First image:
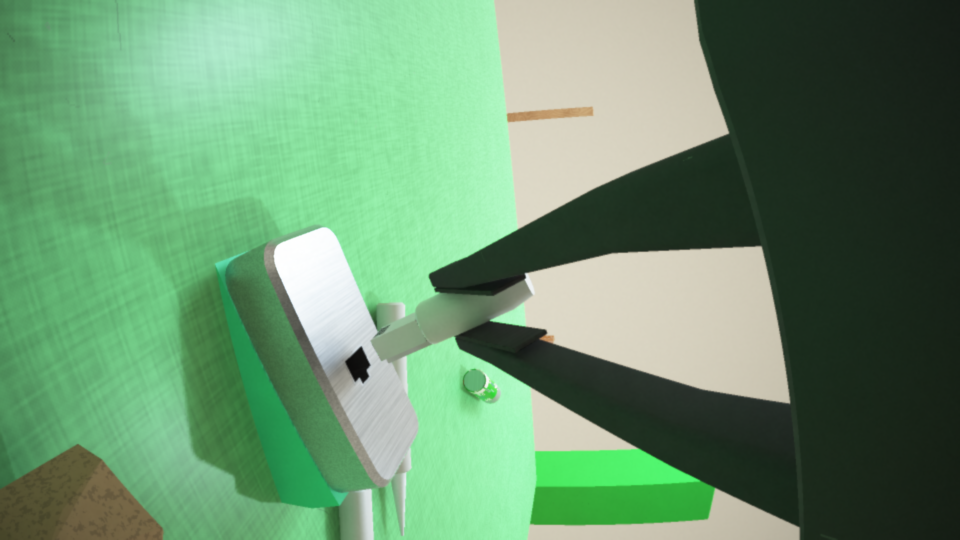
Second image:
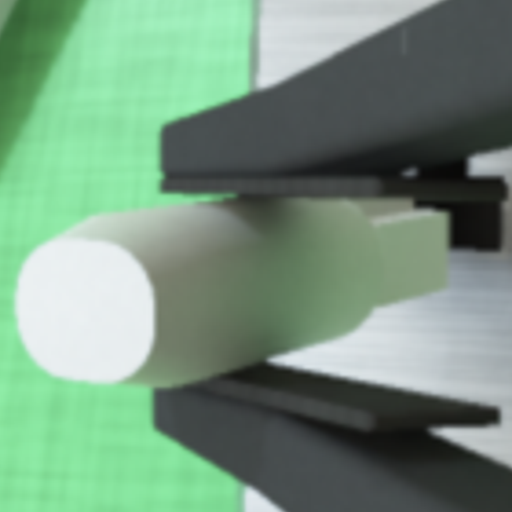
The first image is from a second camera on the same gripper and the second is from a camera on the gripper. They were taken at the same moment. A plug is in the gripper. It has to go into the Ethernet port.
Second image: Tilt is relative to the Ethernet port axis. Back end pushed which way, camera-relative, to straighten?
Toward the camera.

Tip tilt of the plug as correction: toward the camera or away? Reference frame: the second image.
As correction, the tip should be tilted 6° away from the camera.
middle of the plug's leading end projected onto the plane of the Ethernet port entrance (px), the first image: (356, 351)
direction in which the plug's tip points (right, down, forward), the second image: [0.48, -0.05, 0.87]
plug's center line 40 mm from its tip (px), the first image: (508, 286)

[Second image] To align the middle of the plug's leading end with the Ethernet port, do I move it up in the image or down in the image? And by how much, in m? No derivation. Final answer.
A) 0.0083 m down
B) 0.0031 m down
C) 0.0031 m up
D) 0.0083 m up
C

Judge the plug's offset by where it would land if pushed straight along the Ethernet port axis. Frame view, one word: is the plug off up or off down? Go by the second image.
down
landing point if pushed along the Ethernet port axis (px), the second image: (421, 246)
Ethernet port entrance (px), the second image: (440, 212)
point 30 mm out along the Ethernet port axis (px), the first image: (449, 336)
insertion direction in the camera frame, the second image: [0.39, 0.04, 0.92]
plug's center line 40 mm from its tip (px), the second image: (130, 301)

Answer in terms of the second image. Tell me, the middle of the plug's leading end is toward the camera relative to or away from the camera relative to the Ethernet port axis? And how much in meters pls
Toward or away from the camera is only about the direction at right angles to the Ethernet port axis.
away, 0.0019 m
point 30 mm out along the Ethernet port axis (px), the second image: (315, 208)
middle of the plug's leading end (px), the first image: (381, 343)
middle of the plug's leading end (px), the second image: (387, 247)
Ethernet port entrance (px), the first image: (358, 363)
